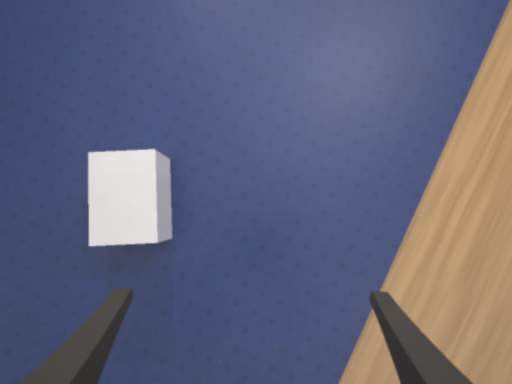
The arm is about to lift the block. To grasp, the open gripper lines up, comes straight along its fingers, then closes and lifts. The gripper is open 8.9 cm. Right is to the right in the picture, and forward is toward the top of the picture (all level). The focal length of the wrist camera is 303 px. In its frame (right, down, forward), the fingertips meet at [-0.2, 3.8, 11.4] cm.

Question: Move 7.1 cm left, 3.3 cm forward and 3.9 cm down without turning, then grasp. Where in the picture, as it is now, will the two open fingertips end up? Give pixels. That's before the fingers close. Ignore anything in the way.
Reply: [24, 205] and [199, 208]

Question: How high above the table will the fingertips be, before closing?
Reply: 3.4 cm

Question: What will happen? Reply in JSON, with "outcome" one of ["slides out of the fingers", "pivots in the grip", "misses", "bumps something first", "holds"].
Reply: {"outcome": "misses"}
